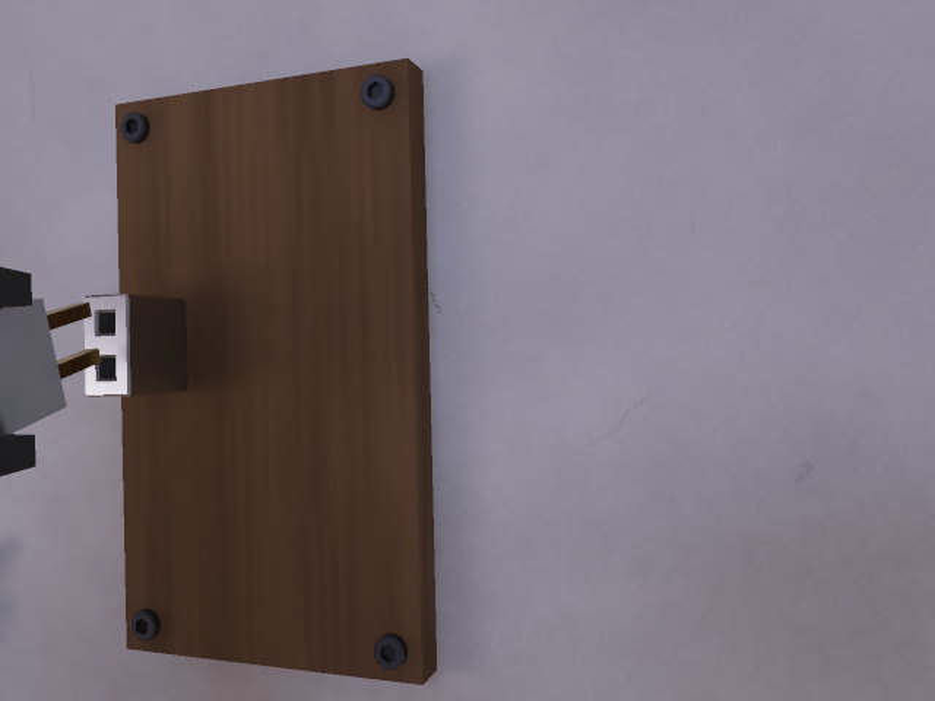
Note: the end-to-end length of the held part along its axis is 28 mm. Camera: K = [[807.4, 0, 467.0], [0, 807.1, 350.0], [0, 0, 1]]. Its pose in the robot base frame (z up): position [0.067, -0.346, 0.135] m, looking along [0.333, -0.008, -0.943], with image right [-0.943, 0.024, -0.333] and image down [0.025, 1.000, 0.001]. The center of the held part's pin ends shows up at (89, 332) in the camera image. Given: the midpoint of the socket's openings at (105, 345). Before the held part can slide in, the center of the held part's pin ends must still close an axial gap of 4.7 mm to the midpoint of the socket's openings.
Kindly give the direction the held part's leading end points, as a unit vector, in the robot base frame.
[0.15, -0.25, -0.96]
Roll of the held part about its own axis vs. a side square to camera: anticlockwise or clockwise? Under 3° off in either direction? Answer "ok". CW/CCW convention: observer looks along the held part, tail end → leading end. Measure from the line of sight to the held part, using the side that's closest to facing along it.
clockwise
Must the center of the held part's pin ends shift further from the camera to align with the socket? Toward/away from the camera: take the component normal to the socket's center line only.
yes
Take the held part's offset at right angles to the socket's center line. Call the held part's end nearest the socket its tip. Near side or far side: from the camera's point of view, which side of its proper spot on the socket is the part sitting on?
Near side
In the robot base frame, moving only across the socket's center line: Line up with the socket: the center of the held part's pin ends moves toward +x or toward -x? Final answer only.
+x
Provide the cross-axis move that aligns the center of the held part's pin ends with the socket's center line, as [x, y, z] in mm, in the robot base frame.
[1.1, 2.1, 0.0]
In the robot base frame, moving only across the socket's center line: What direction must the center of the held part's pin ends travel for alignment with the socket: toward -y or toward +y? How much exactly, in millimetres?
2.1 mm +y
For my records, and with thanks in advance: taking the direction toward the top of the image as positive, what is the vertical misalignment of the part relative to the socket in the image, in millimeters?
+2.2 mm
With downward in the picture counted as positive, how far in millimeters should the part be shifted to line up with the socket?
+2.2 mm
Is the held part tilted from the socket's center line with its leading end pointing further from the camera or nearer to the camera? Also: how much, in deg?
9° further
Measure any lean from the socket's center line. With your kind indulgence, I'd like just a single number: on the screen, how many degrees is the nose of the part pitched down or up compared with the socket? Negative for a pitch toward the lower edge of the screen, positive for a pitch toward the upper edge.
+14°
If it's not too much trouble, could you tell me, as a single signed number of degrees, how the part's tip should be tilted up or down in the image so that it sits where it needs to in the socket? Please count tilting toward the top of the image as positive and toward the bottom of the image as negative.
-14°
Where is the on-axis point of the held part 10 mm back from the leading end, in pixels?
(49, 347)
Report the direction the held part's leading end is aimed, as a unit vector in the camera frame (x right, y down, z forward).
[0.17, -0.25, 0.95]
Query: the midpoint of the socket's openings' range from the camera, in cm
15.5 cm
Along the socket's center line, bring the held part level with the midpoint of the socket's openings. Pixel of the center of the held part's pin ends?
(109, 333)
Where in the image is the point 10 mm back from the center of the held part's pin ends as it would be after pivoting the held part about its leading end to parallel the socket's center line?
(40, 331)
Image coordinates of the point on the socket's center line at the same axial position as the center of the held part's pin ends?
(84, 345)
